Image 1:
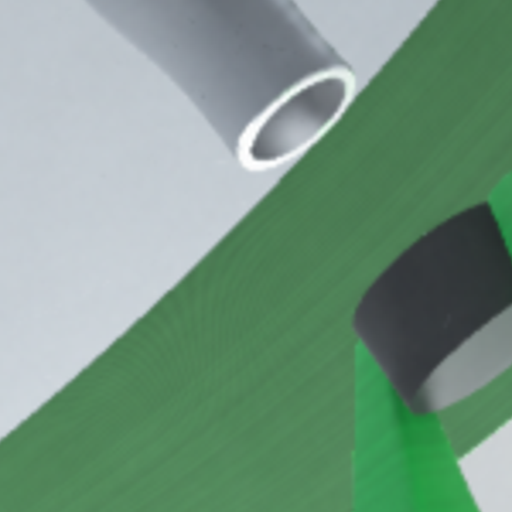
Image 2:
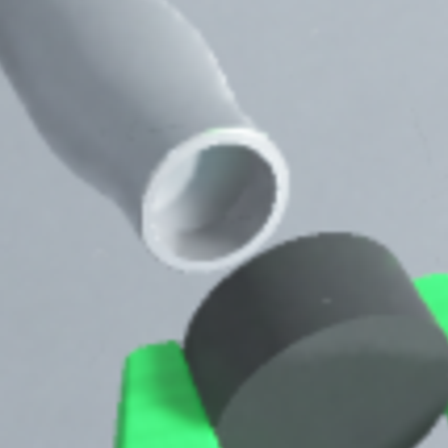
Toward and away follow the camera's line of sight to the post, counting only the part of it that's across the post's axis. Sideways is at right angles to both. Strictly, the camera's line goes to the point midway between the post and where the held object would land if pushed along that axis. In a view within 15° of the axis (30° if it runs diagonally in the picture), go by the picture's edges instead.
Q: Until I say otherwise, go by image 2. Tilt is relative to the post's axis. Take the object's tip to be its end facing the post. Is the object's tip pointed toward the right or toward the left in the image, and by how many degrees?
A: Toward the right, 8°
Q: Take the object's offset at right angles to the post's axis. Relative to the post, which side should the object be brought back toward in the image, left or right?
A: Right
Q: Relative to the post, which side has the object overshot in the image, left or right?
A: Left
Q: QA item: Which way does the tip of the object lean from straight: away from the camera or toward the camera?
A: The tip leans 4° toward the camera.
